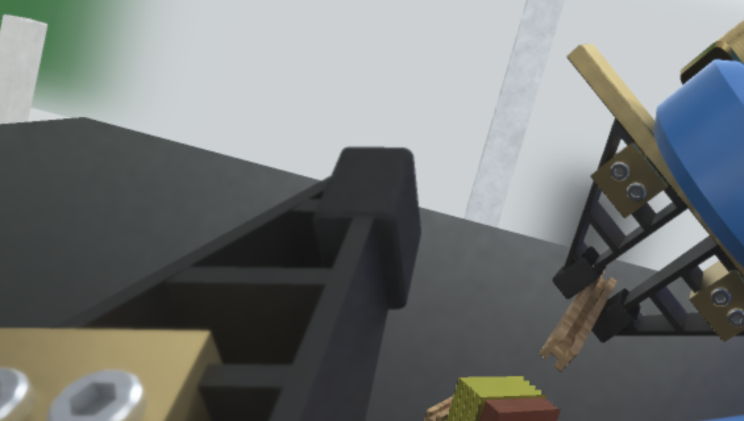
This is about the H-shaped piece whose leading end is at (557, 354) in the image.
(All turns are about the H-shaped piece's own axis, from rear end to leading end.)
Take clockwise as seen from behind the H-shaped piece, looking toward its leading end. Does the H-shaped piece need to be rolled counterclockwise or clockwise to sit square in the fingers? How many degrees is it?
Counterclockwise, 12°
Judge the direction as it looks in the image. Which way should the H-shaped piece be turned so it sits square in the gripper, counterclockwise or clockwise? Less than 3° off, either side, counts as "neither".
Clockwise
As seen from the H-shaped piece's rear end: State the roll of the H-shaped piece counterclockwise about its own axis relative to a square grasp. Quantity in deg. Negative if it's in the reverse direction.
-12
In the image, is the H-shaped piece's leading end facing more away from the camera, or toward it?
Toward
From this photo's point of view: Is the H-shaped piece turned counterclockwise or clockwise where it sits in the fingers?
Counterclockwise
